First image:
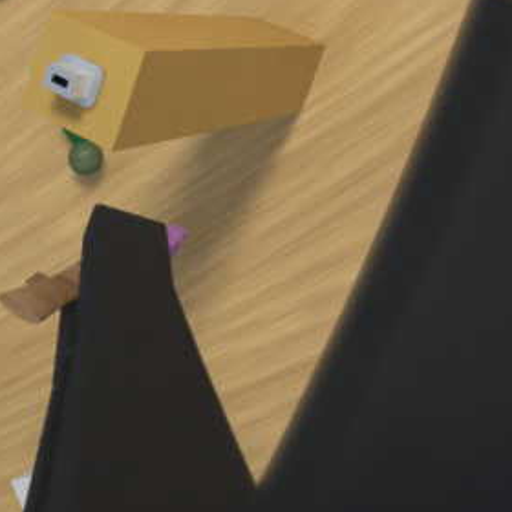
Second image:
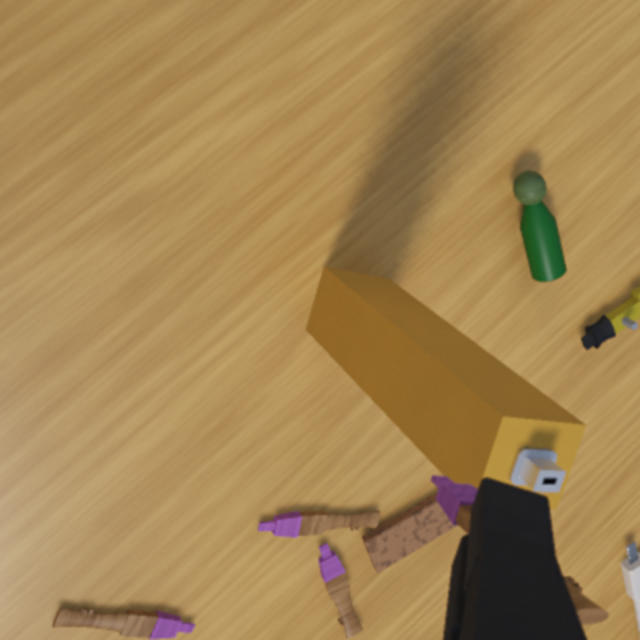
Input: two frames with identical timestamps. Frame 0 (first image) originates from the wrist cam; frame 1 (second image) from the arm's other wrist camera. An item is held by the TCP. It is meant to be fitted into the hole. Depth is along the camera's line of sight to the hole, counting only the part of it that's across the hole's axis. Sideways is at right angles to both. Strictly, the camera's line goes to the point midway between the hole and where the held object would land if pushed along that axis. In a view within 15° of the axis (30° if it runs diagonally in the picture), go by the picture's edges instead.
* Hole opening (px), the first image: (59, 81)
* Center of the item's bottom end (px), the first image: (179, 230)
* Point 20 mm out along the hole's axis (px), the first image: (5, 84)
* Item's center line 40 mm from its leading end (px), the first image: (54, 291)
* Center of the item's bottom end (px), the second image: (438, 478)
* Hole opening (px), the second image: (549, 481)
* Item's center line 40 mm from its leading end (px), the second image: (555, 585)
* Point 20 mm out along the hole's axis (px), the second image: (598, 523)
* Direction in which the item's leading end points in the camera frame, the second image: [-0.51, -0.25, 0.82]
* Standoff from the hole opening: 20.9 mm
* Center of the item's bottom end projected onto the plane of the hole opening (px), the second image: (394, 431)
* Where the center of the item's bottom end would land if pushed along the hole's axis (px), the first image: (226, 211)

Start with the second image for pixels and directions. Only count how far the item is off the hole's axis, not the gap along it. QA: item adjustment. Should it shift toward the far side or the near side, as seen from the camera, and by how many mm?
Far side, 44.7 mm

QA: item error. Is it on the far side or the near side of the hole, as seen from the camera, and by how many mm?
Near side, 44.7 mm

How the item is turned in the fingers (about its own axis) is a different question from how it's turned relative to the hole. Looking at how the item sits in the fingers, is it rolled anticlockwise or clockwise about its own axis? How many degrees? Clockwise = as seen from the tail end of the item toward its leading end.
Hard to tell from this view: probably between 24° clockwise and 4° anticlockwise. I'd look again from closer, or from another side.

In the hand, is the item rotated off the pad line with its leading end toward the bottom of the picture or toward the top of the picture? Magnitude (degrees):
Down, 4°

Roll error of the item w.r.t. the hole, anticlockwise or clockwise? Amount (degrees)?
Hard to tell from this view: somewhere between 11° clockwise and 17° anticlockwise. I'd look again from closer, or from another side.

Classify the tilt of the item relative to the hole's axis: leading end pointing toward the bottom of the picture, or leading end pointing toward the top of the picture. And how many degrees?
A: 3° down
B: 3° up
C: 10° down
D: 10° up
A

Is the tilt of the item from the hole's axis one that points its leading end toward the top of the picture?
No
